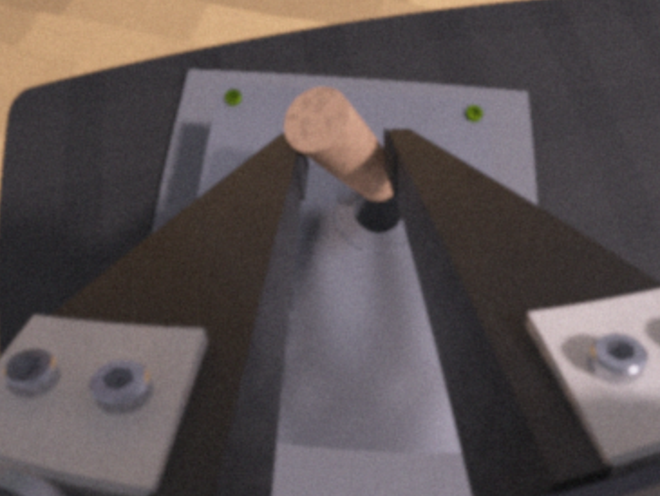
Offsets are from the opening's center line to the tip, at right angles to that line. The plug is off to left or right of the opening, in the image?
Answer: Left
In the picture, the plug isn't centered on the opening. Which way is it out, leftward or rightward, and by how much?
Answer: Leftward, 1.5 mm
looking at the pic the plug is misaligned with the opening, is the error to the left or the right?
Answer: to the left
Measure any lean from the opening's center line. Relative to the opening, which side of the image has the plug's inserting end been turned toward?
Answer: Right
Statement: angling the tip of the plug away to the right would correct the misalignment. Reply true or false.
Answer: false
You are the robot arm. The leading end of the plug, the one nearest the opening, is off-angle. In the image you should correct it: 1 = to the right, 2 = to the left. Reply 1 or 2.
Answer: 2
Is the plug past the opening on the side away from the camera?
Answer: Yes
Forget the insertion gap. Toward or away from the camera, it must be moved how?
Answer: Toward the camera
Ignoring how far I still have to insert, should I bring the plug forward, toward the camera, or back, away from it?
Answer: I should bring it forward.
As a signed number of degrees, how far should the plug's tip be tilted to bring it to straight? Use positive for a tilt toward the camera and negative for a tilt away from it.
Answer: +6°
